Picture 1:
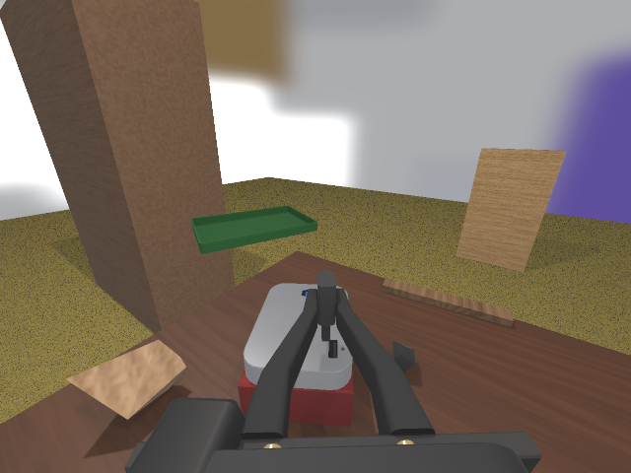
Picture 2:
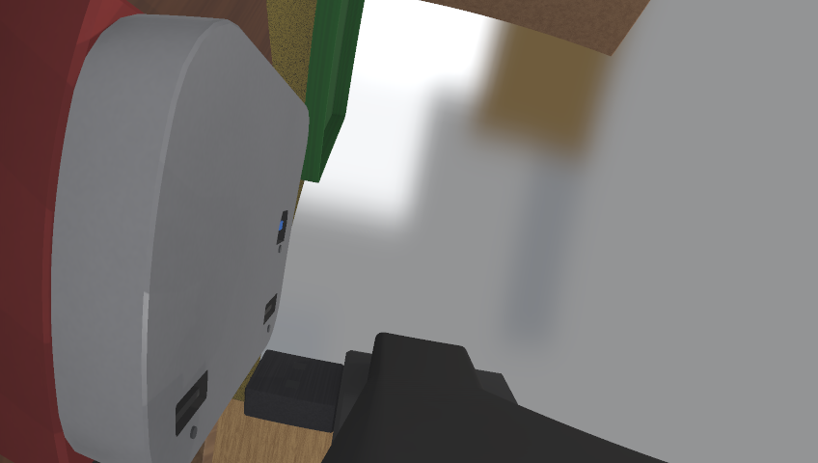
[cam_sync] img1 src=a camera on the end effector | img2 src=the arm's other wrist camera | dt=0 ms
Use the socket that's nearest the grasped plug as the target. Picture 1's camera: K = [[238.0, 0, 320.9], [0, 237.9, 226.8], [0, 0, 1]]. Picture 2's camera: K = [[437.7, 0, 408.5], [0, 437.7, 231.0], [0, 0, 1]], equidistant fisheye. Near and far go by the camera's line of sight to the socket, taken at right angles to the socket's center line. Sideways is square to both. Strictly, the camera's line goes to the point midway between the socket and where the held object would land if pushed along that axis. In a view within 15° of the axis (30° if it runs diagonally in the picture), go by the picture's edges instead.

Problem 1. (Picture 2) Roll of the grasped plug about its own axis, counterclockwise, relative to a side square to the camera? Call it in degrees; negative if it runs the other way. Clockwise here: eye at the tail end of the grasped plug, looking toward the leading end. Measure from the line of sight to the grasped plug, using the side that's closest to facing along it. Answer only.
32
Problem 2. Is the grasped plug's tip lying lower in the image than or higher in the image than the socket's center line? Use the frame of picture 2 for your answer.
Higher
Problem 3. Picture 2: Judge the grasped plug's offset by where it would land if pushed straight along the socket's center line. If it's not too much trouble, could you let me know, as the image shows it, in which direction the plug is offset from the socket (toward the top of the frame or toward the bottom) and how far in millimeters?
Toward the top of the frame, 5.3 mm
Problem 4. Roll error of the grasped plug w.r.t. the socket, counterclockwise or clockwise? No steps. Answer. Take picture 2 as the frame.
Counterclockwise
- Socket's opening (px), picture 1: (333, 348)
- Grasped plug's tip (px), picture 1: (325, 333)
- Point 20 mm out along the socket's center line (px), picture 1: (334, 320)
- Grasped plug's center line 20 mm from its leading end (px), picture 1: (326, 304)
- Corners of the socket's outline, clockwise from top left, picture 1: (328, 339), (337, 340), (337, 358), (328, 357)
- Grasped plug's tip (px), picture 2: (255, 379)
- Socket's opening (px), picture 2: (192, 401)
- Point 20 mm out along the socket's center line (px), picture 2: (328, 433)
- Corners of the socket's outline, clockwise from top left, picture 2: (208, 368), (206, 397), (175, 438), (175, 405)
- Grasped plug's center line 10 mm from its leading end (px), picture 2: (324, 394)
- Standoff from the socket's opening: 0.0085 m
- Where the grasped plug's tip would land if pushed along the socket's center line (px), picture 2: (199, 365)
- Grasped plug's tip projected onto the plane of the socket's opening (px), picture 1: (325, 344)
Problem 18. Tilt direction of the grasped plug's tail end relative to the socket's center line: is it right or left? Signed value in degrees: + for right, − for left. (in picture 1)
0
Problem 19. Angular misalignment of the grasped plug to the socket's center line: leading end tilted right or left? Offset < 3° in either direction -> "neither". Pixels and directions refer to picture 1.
neither
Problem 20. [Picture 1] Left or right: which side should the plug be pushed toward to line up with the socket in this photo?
right
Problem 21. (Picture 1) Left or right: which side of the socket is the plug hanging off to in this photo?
left
